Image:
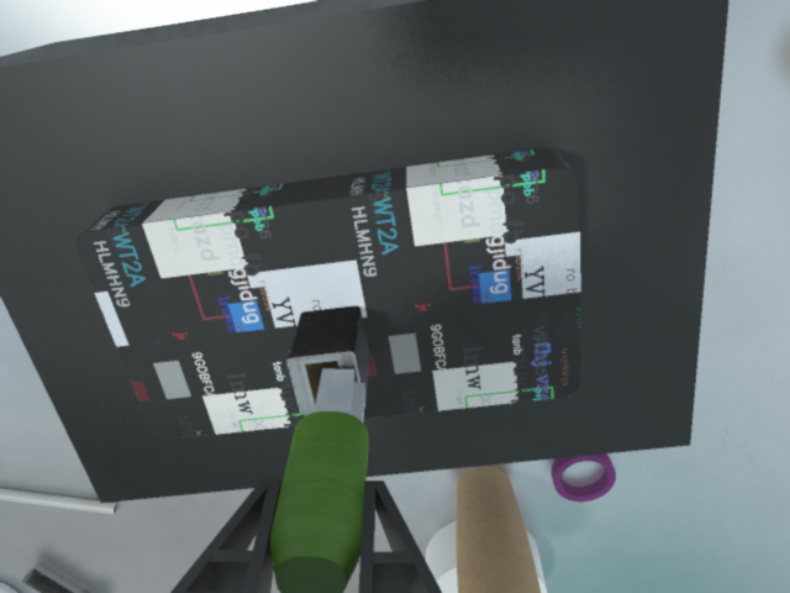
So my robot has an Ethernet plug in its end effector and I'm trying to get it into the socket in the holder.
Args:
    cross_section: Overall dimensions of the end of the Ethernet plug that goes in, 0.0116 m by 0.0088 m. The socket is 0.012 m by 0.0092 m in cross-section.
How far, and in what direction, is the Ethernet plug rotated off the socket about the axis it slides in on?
9 degrees clockwise

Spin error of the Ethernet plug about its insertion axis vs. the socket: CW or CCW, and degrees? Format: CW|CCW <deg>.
CW 9

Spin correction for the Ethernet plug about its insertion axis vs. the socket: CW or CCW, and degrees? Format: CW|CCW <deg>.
CCW 9

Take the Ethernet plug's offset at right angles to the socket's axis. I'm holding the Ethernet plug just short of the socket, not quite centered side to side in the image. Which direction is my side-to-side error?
Rightward.

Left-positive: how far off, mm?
-2.9 mm

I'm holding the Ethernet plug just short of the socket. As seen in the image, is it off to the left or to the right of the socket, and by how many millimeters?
To the right, 2.9 mm
